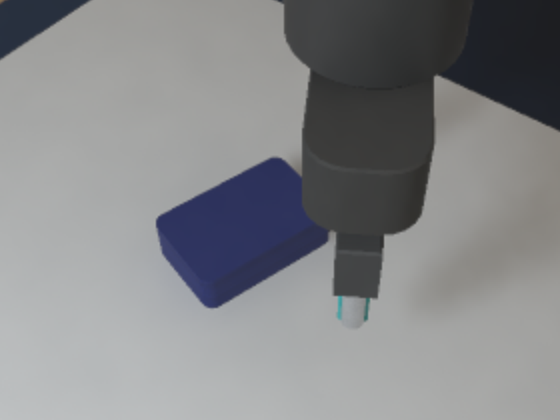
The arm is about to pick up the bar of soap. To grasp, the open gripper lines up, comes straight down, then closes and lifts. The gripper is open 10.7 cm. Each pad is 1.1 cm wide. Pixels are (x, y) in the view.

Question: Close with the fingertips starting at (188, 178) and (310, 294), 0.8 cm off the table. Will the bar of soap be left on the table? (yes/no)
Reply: no
